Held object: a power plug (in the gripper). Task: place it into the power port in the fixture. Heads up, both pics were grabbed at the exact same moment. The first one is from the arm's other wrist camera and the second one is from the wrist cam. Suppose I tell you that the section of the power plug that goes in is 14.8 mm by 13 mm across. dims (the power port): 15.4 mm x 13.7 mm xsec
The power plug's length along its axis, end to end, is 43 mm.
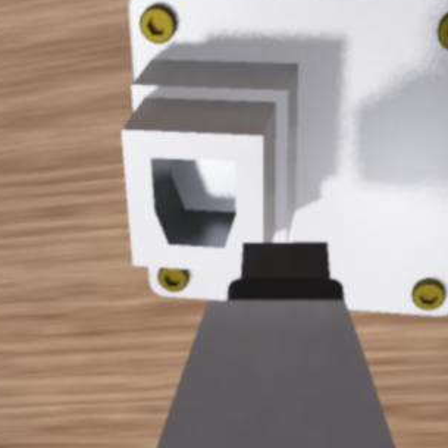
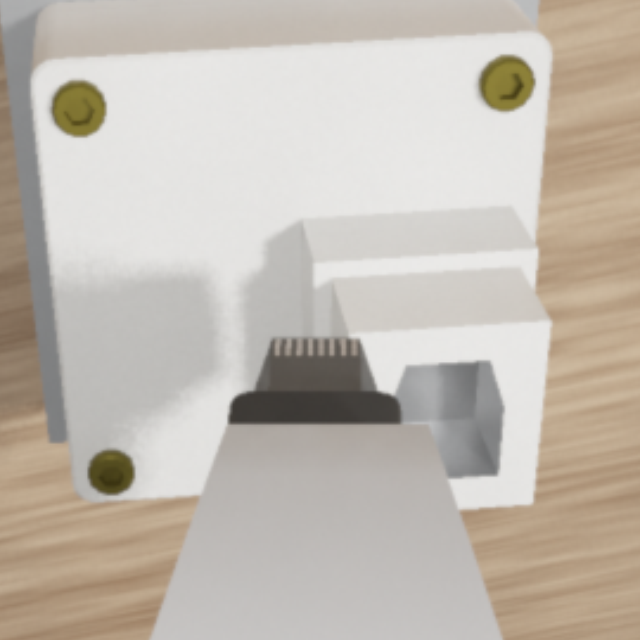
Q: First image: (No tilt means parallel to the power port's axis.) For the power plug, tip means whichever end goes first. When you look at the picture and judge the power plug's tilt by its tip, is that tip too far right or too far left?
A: The tip is too far left.
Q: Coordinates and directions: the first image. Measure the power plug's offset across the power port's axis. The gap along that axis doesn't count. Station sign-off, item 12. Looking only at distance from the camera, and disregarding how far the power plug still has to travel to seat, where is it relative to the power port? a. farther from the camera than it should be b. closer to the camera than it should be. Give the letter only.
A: a
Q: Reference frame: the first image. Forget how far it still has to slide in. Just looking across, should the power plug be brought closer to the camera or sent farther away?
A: closer
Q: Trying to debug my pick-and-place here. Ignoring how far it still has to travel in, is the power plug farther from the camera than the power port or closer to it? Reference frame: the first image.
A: Farther
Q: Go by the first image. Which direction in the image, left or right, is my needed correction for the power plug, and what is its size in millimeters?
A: Left, 17.8 mm
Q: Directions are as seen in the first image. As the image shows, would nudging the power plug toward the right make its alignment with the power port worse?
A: Yes
